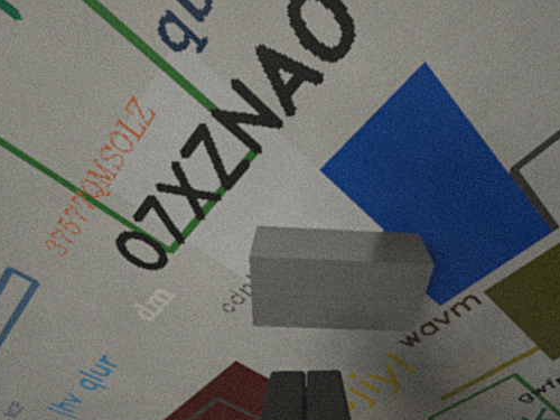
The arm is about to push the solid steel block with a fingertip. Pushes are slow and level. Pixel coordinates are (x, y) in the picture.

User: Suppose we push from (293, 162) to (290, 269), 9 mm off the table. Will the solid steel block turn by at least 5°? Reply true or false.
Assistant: true
